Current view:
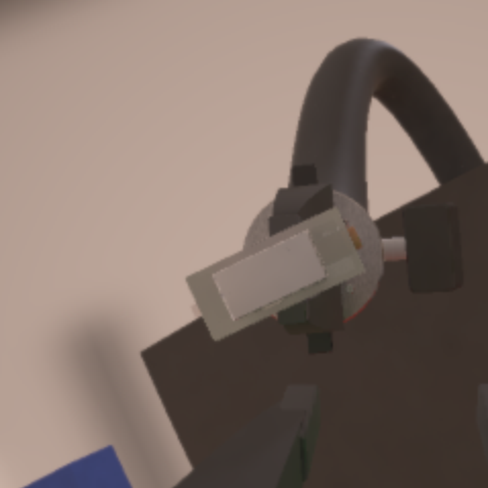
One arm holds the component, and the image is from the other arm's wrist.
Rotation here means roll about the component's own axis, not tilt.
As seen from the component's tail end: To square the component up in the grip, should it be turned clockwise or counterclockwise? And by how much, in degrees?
Counterclockwise, 19°
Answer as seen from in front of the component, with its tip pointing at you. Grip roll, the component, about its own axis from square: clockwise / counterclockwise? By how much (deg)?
Counterclockwise, 19°
